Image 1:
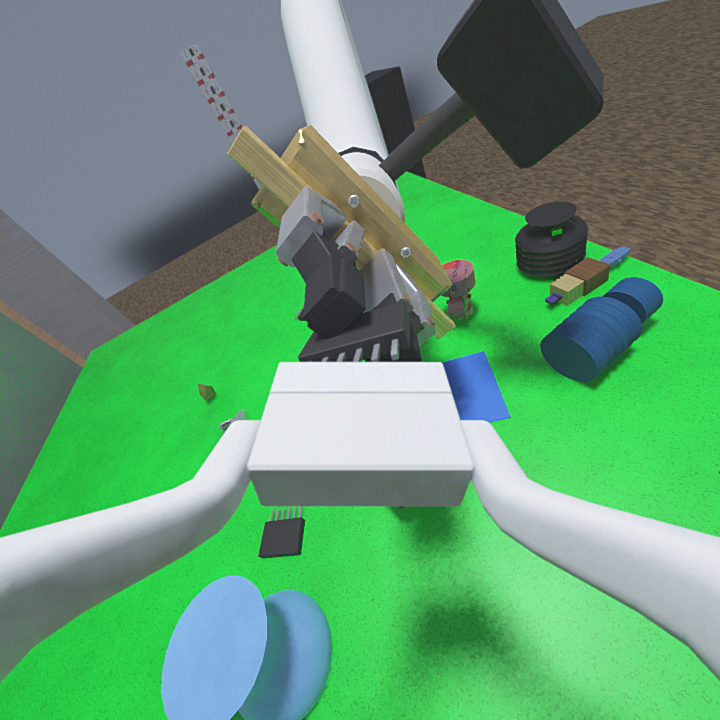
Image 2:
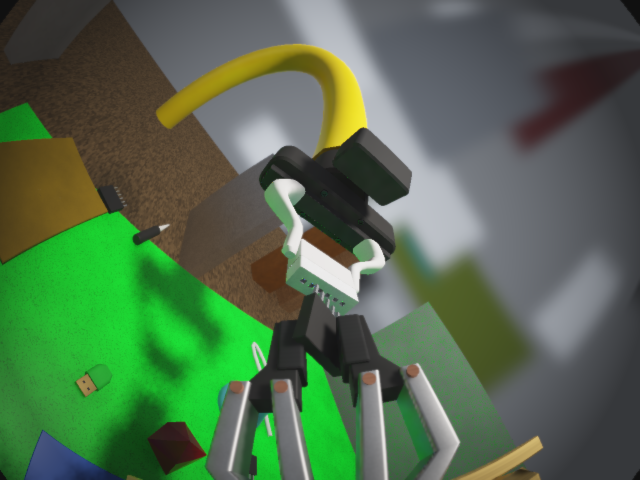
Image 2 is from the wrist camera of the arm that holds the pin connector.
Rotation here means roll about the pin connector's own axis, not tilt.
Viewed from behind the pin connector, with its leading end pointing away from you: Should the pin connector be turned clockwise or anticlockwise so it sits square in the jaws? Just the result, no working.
Clockwise
